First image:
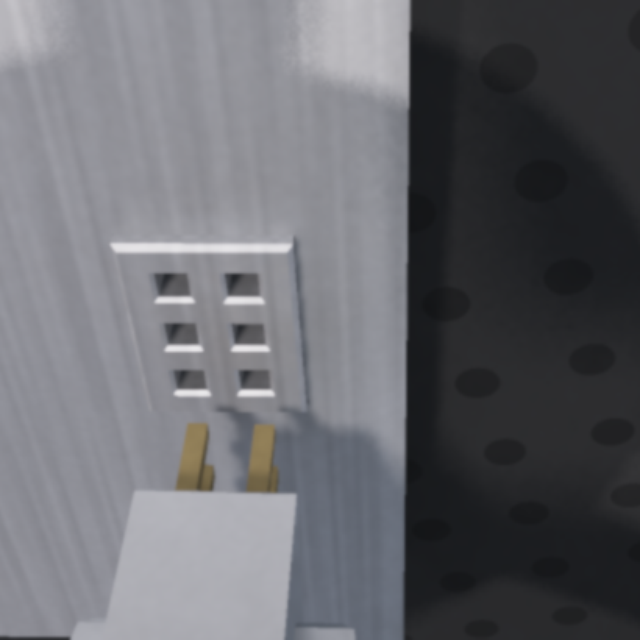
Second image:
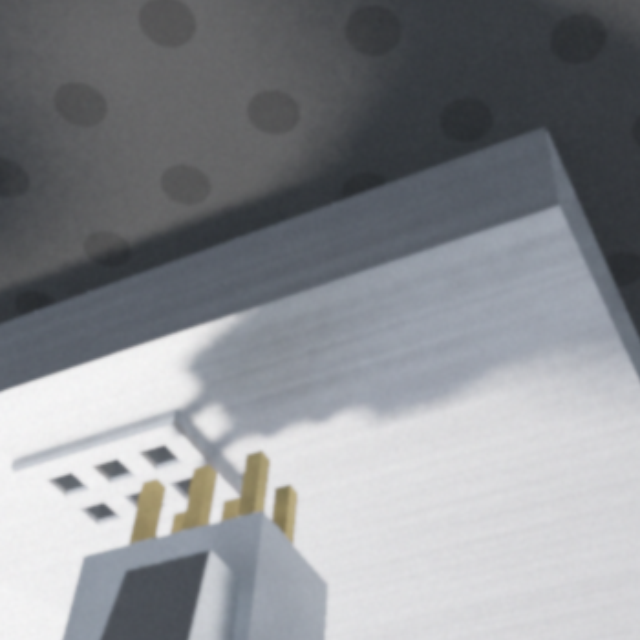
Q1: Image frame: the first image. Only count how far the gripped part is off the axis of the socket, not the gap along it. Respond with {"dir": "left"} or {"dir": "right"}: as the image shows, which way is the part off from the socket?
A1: {"dir": "right"}

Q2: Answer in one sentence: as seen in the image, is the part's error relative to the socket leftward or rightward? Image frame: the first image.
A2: Its error is rightward.

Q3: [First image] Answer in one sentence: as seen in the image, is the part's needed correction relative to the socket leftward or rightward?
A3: Its needed correction is leftward.

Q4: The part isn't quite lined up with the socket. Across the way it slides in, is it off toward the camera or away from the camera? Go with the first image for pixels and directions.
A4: away

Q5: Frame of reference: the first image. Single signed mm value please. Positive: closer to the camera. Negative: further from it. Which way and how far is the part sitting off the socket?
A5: -10.7
